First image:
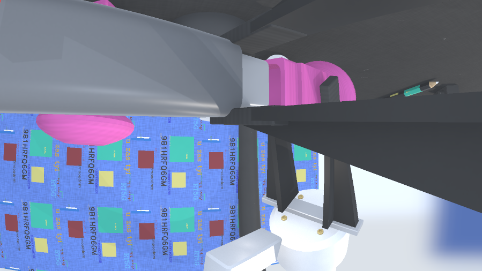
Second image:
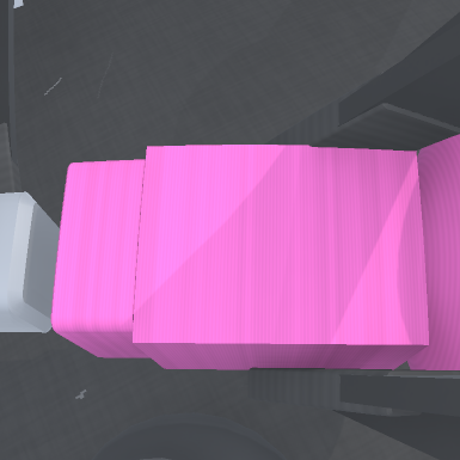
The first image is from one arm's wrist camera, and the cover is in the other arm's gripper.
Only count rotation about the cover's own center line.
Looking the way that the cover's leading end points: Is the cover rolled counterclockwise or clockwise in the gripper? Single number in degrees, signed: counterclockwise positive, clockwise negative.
-9
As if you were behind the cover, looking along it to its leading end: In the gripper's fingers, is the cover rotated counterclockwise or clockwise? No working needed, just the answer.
clockwise
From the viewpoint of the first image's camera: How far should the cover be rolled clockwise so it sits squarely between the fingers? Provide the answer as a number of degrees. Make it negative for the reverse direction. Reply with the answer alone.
9
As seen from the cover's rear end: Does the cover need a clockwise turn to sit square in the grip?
no
